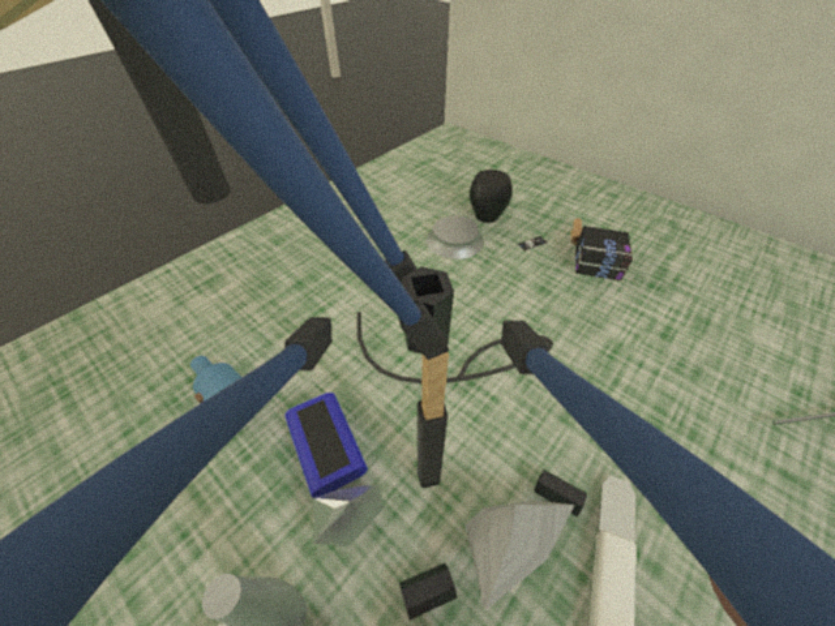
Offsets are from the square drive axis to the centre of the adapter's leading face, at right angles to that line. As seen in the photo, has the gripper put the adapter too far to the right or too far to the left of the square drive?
It has put it too far to the left.
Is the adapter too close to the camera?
Yes.
